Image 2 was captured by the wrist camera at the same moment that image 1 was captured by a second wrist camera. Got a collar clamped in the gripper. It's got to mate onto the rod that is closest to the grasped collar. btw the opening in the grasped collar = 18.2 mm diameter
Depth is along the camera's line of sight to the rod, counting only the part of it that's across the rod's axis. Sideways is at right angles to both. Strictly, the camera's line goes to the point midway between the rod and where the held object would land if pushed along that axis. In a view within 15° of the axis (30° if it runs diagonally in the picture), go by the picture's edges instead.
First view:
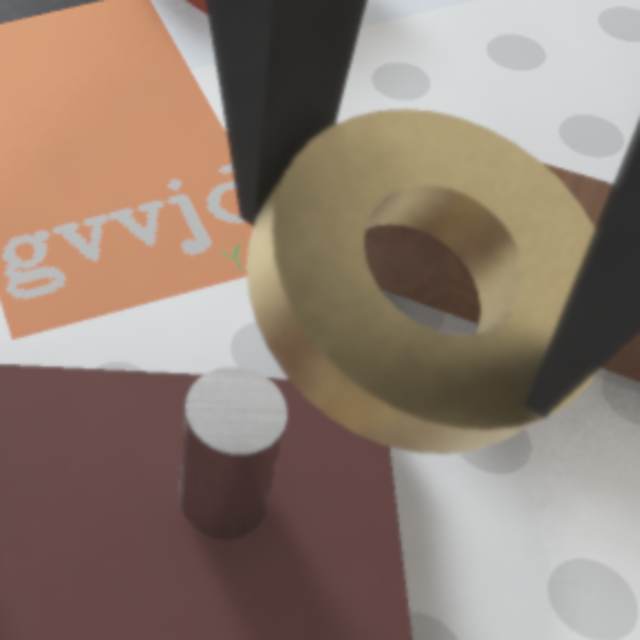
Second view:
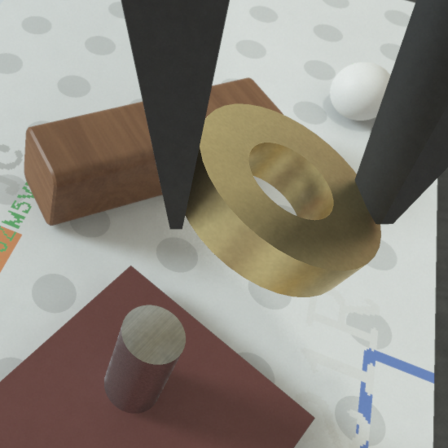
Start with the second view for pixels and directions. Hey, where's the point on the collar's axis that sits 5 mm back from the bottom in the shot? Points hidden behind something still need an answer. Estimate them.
(276, 194)
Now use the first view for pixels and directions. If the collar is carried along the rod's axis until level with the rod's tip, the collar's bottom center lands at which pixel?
(356, 441)
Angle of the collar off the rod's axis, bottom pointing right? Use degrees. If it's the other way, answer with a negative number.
-15
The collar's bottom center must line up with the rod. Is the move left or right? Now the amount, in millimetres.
left, 17.7 mm
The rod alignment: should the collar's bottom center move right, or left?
left
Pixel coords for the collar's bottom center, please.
(406, 292)
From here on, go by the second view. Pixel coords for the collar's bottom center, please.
(260, 209)
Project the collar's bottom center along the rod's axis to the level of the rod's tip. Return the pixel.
(211, 301)
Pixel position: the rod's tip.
(153, 333)
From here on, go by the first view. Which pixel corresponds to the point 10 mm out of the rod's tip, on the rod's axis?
(241, 372)
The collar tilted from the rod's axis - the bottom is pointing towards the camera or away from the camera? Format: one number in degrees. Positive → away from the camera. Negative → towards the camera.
9
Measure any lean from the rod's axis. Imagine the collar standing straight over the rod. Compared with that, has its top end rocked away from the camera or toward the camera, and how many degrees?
Toward the camera, 9 degrees.
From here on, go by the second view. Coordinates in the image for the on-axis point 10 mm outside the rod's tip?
(162, 312)
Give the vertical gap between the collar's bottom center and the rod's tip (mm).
35.9 mm
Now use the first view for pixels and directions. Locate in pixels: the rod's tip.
(235, 409)
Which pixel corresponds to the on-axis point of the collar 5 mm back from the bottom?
(425, 275)
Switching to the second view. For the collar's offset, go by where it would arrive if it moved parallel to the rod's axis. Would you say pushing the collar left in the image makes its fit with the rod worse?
No
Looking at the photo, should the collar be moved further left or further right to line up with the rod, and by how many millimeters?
Further left, 8.7 mm
